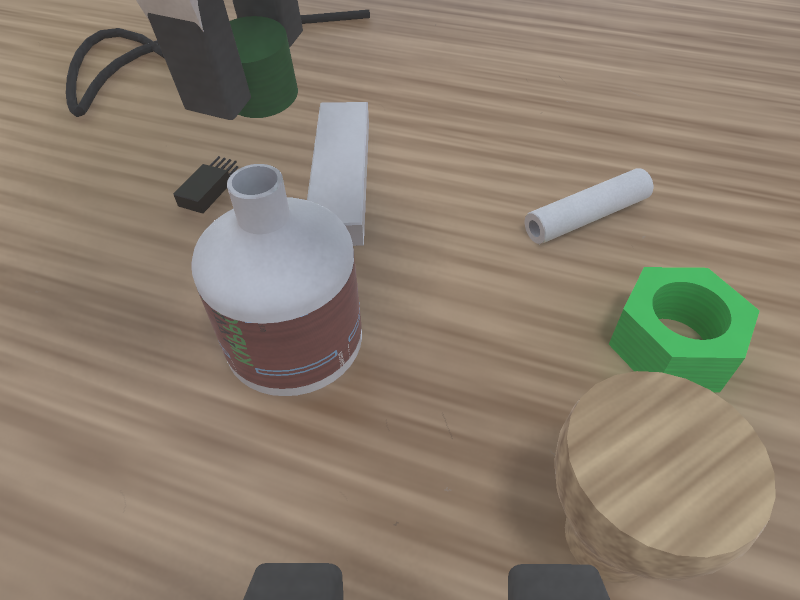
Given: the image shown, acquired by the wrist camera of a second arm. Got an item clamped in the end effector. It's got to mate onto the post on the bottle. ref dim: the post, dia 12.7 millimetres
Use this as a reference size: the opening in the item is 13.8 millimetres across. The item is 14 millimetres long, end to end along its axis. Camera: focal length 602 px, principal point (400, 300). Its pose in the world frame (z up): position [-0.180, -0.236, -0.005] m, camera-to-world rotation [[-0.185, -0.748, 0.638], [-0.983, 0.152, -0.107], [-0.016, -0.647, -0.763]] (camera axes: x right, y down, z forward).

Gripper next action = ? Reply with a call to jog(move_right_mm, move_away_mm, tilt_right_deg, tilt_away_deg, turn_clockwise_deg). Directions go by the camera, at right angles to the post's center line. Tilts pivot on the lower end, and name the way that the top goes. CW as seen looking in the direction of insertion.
jog(-6.0, -15.9, 3, 6, 0)

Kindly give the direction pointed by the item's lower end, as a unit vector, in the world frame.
[0.11, -0.04, -0.99]

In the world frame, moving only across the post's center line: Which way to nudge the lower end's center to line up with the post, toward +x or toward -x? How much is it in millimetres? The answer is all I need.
16 mm -x

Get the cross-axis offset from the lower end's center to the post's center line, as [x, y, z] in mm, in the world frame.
[-16.4, 4.5, 0.0]

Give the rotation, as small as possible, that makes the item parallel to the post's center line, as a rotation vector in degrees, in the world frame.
[2, 7, 0]
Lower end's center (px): (262, 94)
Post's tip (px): (254, 180)
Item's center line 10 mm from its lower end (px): (251, 56)
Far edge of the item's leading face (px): (256, 73)
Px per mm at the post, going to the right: 4.5
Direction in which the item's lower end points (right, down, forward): [0.03, 0.55, 0.83]
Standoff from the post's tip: 11 mm
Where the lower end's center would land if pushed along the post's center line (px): (270, 136)
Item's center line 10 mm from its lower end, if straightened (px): (253, 53)
